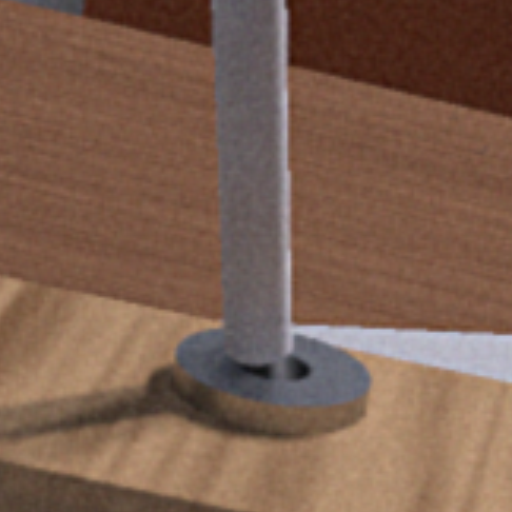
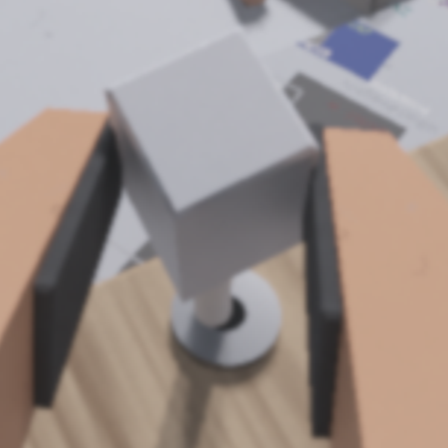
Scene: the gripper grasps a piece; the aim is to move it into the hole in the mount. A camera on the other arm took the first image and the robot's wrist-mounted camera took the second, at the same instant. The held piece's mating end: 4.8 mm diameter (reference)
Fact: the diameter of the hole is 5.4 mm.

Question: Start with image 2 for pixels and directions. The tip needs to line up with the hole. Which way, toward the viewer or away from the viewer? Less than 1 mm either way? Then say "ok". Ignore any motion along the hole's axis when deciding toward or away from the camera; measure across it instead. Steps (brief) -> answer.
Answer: Image 2: tip at (212, 307), hole at (225, 312)
Image 1: tip at (257, 347), hole at (273, 365)
Let g be the gap along the axis, d the offset away from image 2's camera, and s the offset to the right in image 2
s ≈ -1.8 mm
In image 2 it looks 0.4 mm out along the axis: 0.49 g + 0.87 d + 0.01 s = 0.4
In image 1 it looks 1.1 mm out along the axis: 0.93 g + 0.29 d - 0.23 s = 1.1
Solving: g = 0.7 mm, d = 0.1 mm
So: ok
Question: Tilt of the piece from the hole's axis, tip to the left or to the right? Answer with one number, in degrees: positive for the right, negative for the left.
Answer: 1
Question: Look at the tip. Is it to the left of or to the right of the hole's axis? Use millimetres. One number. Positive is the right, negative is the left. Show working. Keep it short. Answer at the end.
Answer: Tip at (212, 307), hole at (225, 312)
Gap along the axis ≈ 0.7 mm
Pushed straight in, it lands at (212, 310)
Its miss has a component of 13.9 px to the left
Scale that way ≈ 7.85 px/mm
Offset = 13.9 / 7.85 = 1.8 mm
So: -1.8
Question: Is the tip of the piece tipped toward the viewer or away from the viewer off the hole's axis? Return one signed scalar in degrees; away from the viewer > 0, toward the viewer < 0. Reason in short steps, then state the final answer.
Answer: If it were straight, the piece would be seen about 29° from end-on
It's seen about 16° from end-on
Its tail end leans 29 - 16 = 13° toward the viewer, so its tip points away from the viewer
So: 13
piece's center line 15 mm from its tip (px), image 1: (252, 156)
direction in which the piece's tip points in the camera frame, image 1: [0.02, 0.81, 0.59]
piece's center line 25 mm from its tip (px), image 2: (211, 240)
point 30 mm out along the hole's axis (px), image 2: (238, 172)
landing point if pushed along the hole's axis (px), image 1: (256, 356)
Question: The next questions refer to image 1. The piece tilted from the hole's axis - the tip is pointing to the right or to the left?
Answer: right
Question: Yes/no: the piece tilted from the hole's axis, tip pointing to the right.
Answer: yes
